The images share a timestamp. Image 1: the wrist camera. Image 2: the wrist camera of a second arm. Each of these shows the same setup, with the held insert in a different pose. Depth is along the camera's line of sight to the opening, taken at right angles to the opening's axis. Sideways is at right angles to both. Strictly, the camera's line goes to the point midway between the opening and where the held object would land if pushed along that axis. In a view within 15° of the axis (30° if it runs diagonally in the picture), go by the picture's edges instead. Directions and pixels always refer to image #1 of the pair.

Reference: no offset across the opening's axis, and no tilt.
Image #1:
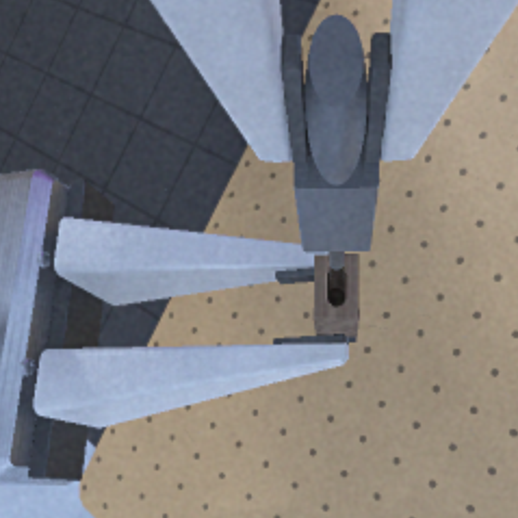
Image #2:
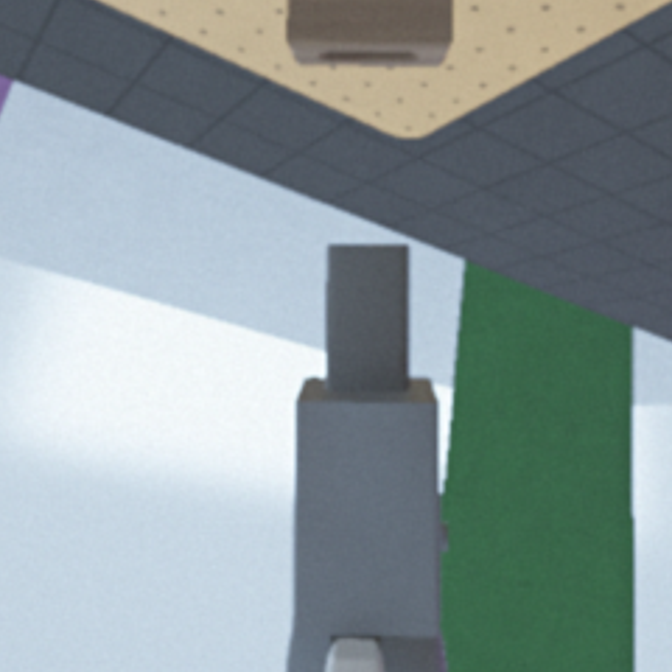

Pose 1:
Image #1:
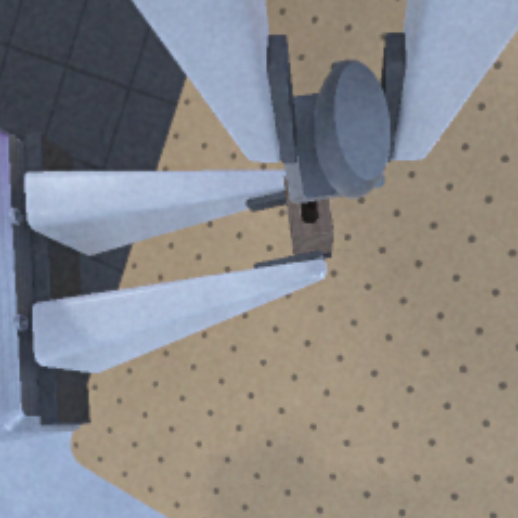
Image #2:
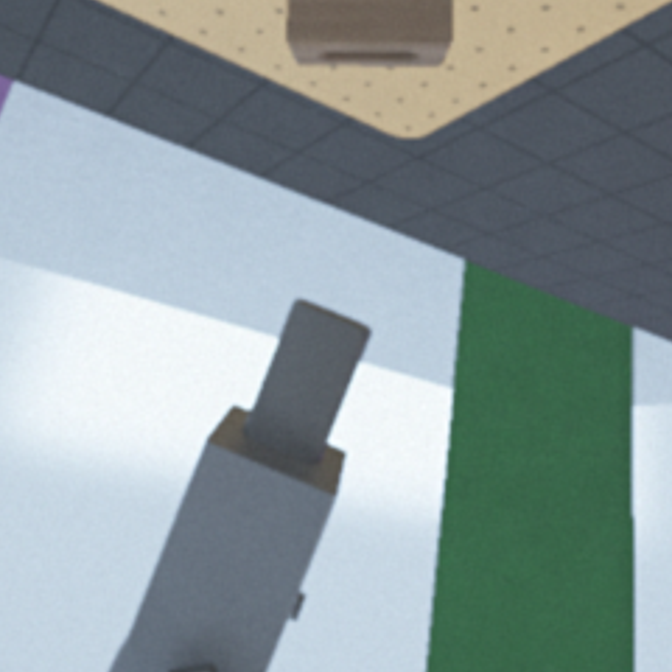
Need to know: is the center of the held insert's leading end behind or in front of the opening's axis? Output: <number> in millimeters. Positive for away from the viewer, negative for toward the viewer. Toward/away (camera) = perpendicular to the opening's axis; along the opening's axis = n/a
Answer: -4
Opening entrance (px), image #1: x=308, y=204
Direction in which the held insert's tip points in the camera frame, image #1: [-0.14, -0.18, 0.97]

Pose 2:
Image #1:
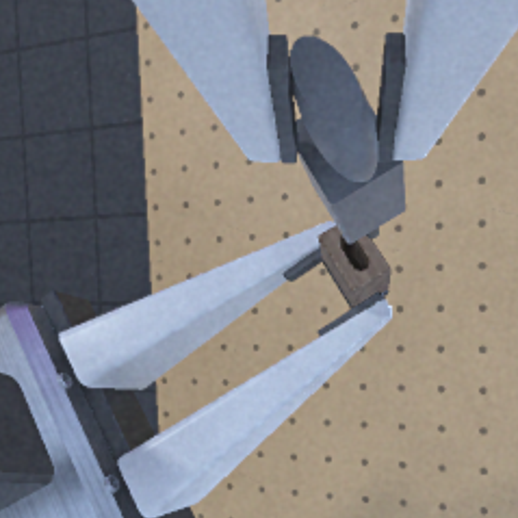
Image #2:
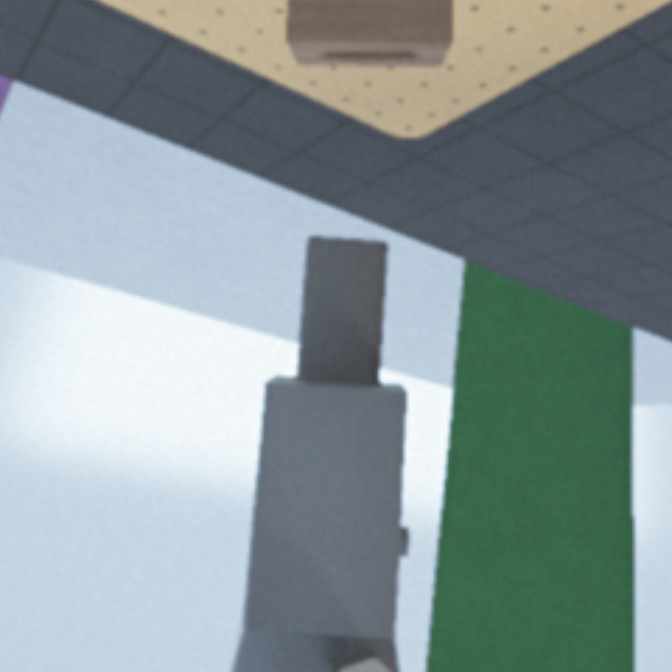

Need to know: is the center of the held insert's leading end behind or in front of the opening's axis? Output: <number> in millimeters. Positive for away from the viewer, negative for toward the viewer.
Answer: -1
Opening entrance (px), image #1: x=354, y=251
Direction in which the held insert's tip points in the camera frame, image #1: [0.16, 0.11, 0.98]

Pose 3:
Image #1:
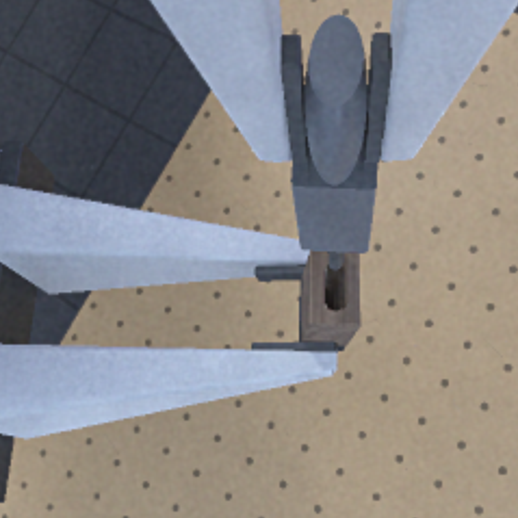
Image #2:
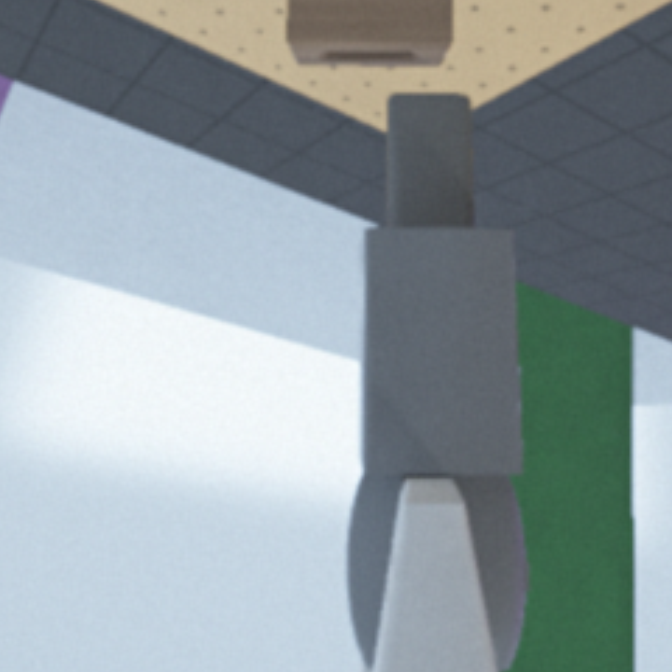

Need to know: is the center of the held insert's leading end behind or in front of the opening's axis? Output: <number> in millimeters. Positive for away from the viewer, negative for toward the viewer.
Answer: 6
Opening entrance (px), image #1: x=335, y=287
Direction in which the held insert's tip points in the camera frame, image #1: [0.03, 0.28, 0.96]

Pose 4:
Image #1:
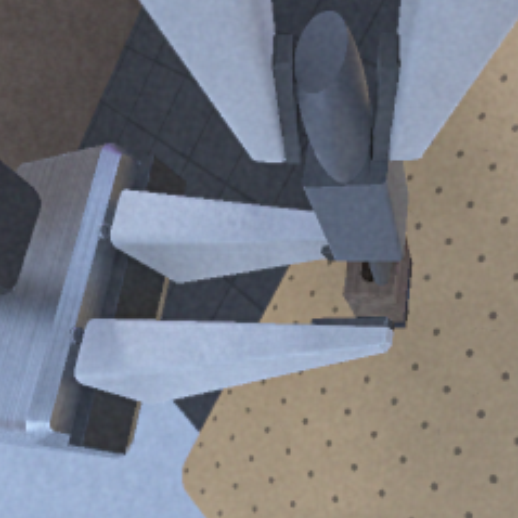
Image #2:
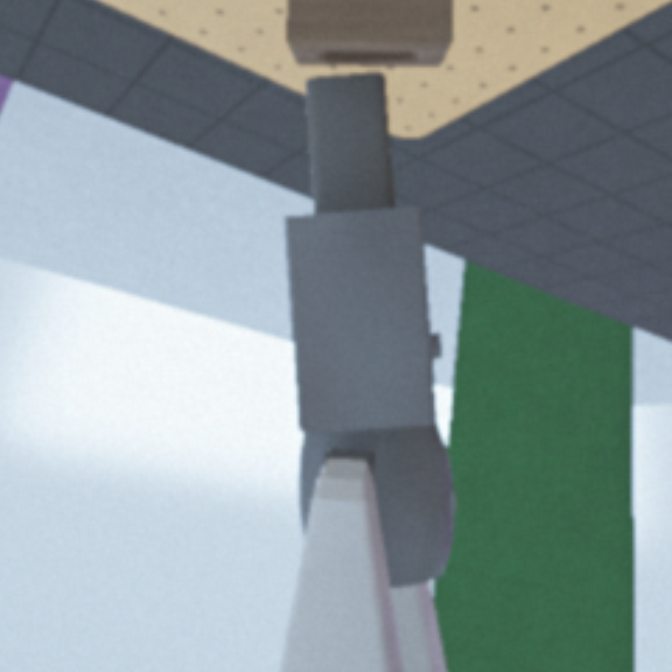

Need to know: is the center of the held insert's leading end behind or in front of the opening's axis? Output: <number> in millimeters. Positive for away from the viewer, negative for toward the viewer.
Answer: -4
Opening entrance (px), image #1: x=372, y=257
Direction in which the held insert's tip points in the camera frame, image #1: [0.24, 0.38, 0.89]
